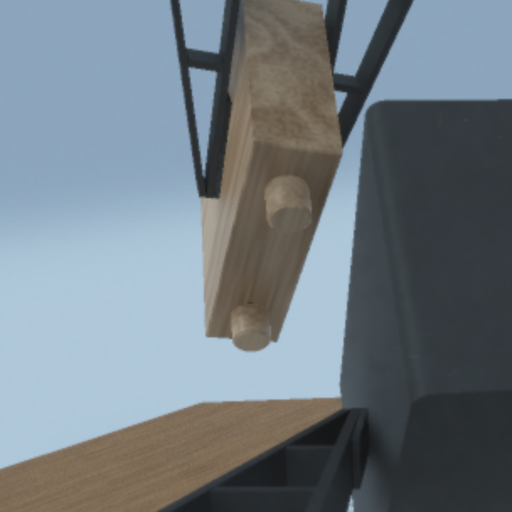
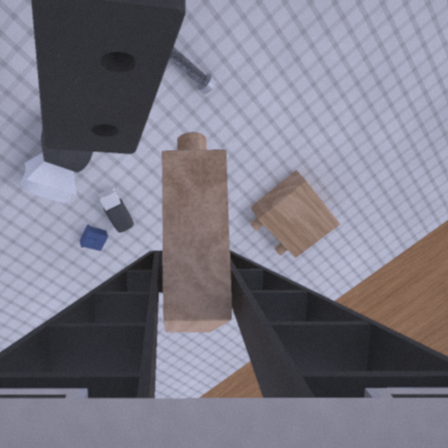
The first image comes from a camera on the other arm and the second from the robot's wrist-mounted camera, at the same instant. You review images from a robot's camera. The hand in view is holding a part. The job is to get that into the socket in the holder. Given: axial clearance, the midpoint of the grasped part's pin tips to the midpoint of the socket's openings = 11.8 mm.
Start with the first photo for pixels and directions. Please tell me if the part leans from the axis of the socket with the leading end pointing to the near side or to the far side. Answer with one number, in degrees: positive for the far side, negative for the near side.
+0.1
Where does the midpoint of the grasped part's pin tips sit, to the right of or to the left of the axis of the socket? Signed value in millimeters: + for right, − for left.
-30
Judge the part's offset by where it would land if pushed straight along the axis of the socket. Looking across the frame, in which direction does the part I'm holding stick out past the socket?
To the left.
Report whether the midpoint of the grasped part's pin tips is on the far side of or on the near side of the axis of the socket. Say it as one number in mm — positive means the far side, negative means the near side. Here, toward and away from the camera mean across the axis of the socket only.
+13
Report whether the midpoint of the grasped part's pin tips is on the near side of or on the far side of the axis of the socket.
far side
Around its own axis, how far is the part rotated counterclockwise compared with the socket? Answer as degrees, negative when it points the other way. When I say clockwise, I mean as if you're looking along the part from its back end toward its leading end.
+11.8
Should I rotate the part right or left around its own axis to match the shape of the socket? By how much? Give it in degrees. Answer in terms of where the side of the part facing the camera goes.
left, 11.8°
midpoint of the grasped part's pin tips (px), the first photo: (269, 286)
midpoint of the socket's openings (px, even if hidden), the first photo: (415, 275)
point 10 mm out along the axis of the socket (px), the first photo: (408, 237)
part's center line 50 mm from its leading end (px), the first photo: (256, 124)
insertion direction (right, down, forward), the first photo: [0.12, 0.85, -0.52]
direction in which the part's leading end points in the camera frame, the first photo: [0.13, 0.85, -0.52]
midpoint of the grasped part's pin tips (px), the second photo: (188, 163)
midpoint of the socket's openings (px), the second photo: (110, 101)
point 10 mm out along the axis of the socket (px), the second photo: (110, 131)
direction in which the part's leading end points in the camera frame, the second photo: [0.00, -0.98, 0.18]
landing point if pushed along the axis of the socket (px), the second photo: (188, 131)
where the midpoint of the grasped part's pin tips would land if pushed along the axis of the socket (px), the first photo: (272, 330)
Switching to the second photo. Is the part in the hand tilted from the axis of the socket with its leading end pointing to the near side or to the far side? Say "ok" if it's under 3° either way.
ok
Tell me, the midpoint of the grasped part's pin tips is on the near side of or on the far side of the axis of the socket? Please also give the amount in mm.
far side, 21 mm
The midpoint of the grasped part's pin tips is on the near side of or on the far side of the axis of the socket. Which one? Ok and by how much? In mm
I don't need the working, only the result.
far side, 21 mm
